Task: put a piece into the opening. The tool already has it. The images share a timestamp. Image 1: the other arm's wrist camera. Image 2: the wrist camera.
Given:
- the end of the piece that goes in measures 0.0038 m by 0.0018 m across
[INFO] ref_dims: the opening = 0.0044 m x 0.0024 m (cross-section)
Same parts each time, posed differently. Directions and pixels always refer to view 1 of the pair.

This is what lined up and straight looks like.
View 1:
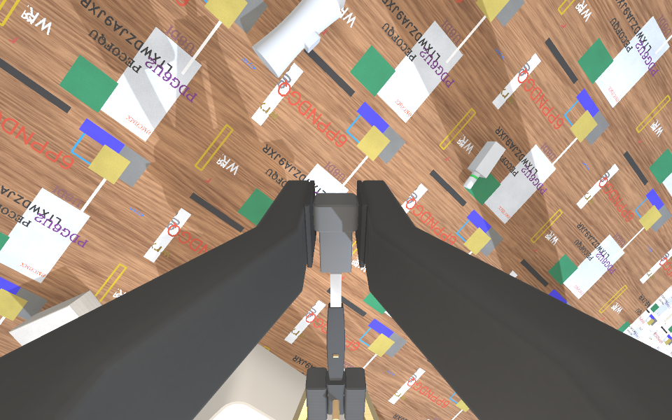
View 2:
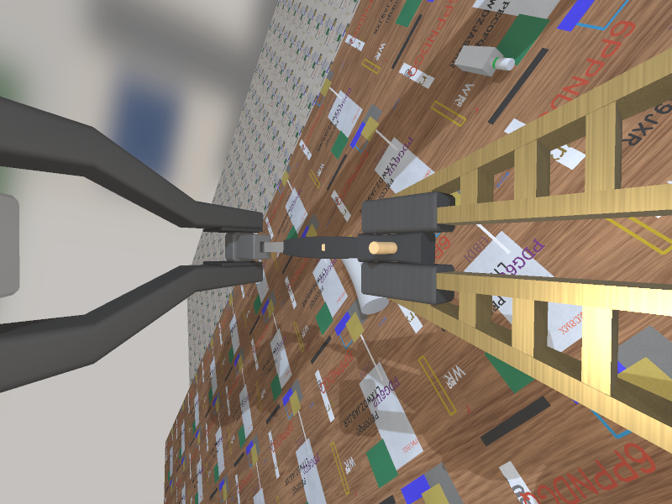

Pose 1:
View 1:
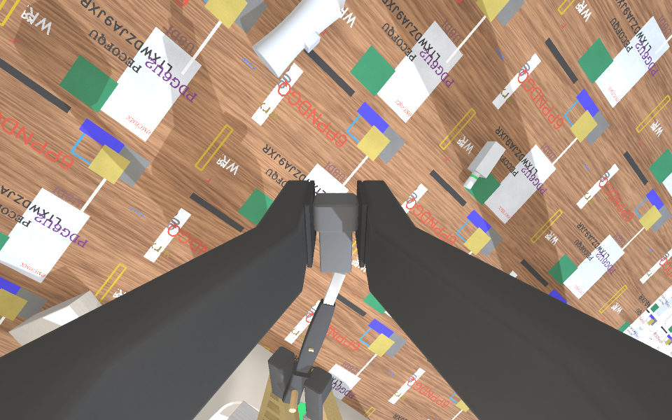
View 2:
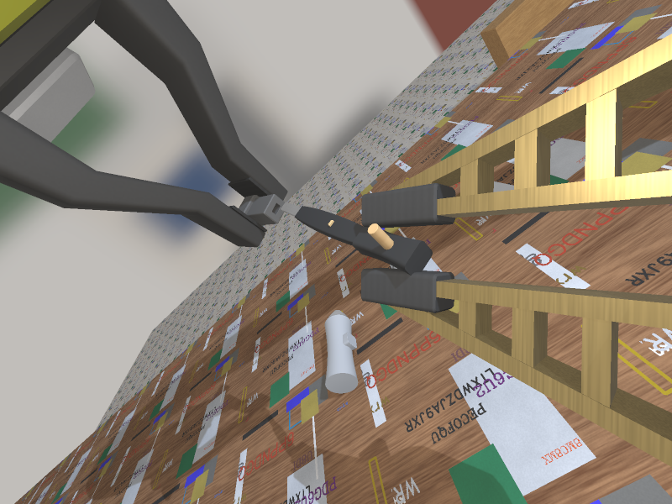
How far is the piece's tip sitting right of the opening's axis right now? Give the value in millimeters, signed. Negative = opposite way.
1.5
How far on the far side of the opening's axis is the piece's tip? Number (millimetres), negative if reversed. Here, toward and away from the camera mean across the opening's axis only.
1.2
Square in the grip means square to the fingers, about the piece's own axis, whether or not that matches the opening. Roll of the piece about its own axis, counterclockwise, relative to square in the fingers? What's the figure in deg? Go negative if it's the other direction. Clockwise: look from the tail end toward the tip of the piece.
-32
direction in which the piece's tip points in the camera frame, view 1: [0.30, -0.87, -0.40]
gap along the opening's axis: 3.3 mm

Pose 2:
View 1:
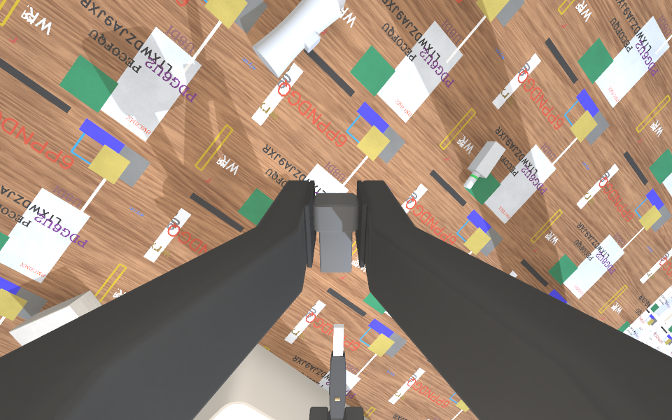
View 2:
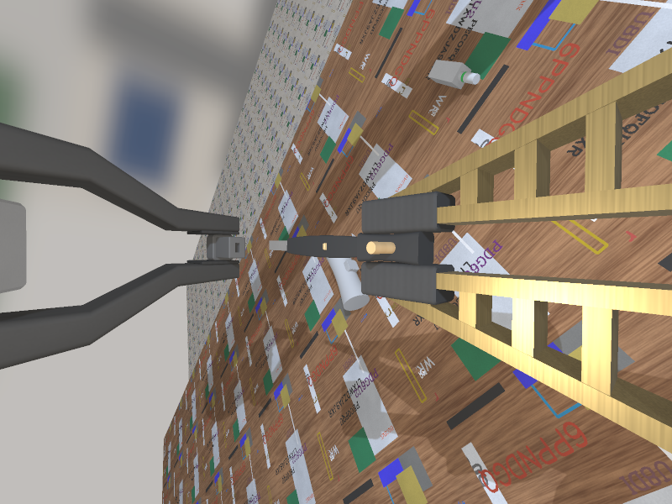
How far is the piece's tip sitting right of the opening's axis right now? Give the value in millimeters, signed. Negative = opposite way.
1.1
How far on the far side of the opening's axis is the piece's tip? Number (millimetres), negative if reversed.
1.0
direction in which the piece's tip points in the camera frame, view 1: [0.01, -0.94, -0.35]
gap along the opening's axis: 27.9 mm
